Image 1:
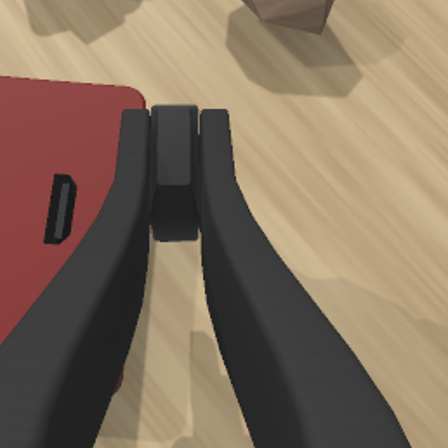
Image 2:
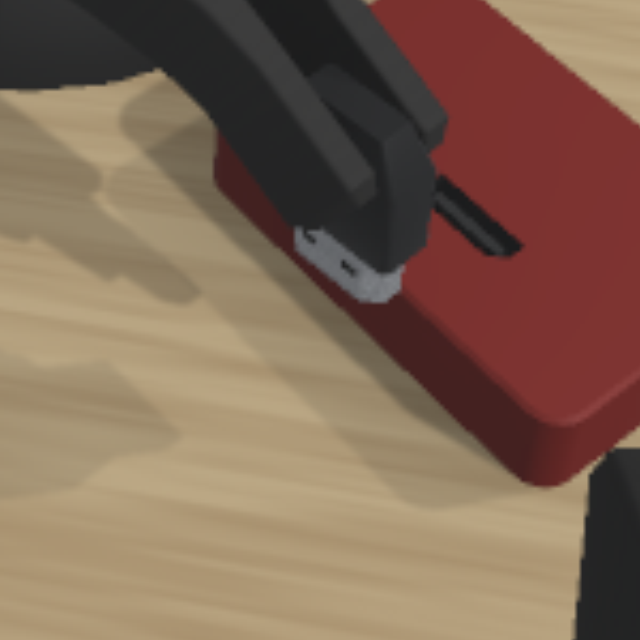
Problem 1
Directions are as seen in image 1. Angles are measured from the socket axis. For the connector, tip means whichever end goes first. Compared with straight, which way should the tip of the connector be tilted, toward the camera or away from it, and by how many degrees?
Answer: Toward the camera, 2°
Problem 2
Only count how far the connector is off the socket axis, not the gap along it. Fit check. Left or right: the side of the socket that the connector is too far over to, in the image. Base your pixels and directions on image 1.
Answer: Right
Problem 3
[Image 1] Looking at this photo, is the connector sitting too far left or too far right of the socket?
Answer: It's sitting too far right.
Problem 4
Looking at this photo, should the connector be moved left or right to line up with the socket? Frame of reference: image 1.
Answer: It should be moved left.
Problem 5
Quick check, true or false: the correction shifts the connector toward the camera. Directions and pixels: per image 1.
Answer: False
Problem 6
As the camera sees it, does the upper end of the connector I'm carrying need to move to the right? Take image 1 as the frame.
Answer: Yes
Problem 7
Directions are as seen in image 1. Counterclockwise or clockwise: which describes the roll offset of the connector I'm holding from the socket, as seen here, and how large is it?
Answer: Counterclockwise, 4°.
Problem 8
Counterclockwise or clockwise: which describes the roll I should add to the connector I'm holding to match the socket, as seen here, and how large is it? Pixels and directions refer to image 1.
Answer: Clockwise, 4°.
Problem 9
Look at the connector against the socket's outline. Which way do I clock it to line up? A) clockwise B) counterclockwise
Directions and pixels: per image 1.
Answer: A
